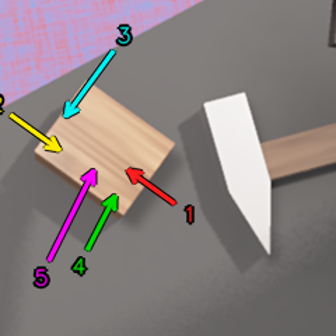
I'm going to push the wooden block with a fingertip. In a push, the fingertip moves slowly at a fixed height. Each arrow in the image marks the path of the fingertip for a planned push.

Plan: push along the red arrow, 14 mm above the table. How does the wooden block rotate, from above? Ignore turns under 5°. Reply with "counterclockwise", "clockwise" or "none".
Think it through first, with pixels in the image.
The push goes from [173, 202] to [129, 170].
In the image, it goes mostly left.
The center of mass is at [103, 151].
The push's line passes through the center of mass.
Pushing left, through the center of mass, slides it with almost no turn.
Answer: none
